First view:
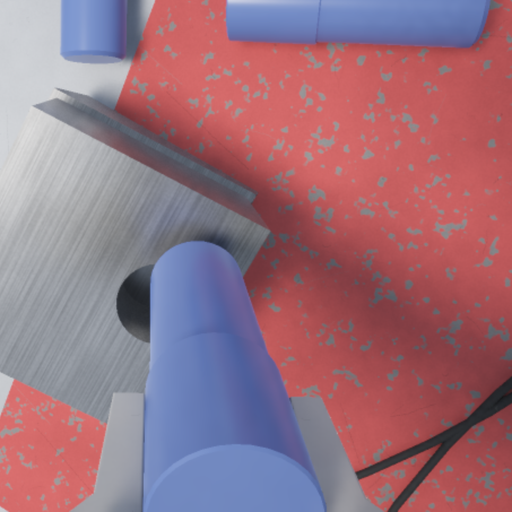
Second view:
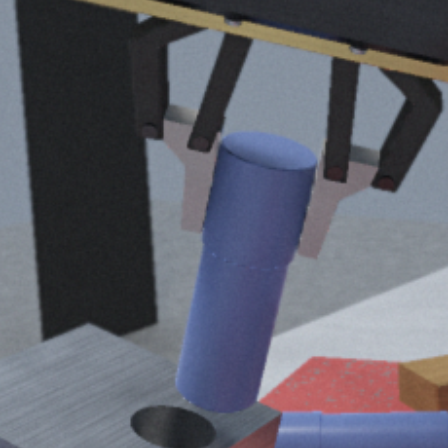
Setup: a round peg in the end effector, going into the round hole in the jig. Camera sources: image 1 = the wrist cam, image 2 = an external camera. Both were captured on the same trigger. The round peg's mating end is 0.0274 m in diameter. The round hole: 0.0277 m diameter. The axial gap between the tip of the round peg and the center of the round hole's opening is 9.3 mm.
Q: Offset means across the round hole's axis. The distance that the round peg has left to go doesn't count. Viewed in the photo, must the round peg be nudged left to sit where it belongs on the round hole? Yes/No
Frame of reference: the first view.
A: Yes

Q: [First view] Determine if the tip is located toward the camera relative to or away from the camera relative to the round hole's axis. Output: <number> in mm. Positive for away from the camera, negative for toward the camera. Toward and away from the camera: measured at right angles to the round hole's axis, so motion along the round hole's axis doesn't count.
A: -10

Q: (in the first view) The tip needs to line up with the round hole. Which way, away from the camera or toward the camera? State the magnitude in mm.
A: away, 10 mm

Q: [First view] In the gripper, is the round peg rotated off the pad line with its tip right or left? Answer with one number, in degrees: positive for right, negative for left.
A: 0

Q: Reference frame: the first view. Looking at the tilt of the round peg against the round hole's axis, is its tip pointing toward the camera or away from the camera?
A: toward

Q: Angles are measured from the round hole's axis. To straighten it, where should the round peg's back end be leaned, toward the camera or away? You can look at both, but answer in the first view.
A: It should be leaned toward the camera.
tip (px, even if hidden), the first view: (195, 281)
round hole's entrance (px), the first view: (158, 304)
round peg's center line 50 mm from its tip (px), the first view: (212, 383)
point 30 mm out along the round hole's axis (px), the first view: (160, 349)
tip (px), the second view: (216, 391)
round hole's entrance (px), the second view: (173, 427)
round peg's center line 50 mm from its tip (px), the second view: (246, 255)
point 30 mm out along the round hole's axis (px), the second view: (191, 342)
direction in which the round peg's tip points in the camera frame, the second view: [-0.22, 0.90, 0.37]
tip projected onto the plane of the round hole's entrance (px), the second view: (210, 416)
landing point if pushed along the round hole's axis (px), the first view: (193, 270)

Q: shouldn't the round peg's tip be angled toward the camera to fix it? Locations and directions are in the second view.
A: yes

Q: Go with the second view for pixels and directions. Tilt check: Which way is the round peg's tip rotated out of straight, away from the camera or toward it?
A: The tip is rotated 5° away from the camera.
